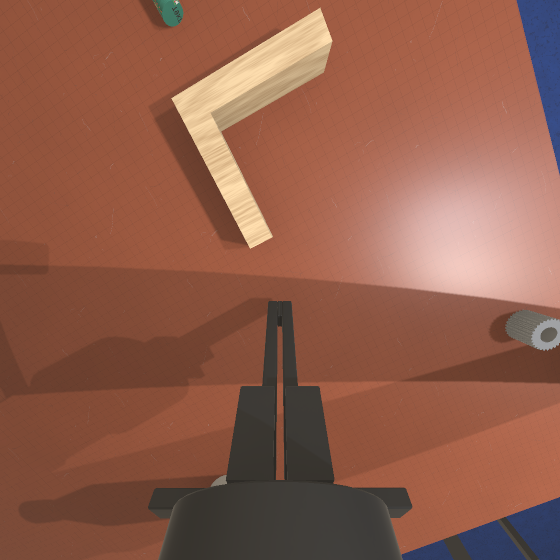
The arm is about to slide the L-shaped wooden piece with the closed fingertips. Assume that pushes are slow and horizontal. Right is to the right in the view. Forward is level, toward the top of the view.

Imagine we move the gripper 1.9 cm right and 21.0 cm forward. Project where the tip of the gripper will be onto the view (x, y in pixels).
(307, 15)

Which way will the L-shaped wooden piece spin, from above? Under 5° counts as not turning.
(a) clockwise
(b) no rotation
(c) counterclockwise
c
